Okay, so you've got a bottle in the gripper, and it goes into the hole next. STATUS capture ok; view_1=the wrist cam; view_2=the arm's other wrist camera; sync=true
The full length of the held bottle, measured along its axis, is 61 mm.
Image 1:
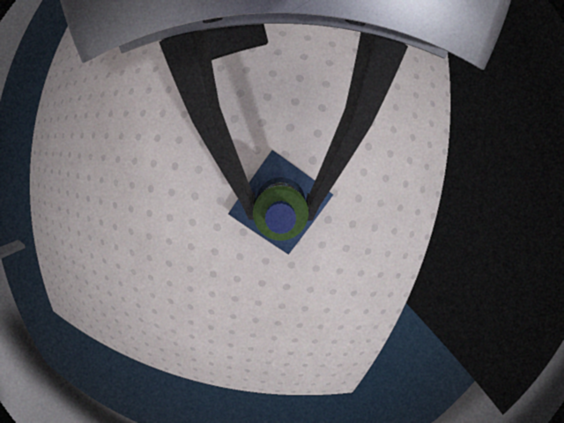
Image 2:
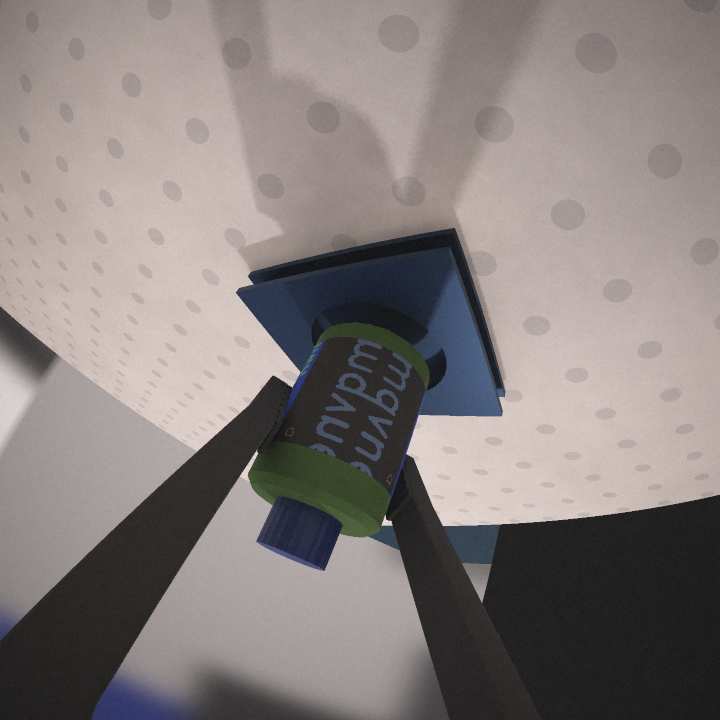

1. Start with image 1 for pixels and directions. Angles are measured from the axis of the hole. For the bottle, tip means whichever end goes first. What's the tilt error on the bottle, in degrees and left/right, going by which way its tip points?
2° right
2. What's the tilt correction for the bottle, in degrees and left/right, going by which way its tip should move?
2° left
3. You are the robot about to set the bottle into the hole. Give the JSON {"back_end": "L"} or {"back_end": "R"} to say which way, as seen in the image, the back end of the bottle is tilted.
{"back_end": "L"}
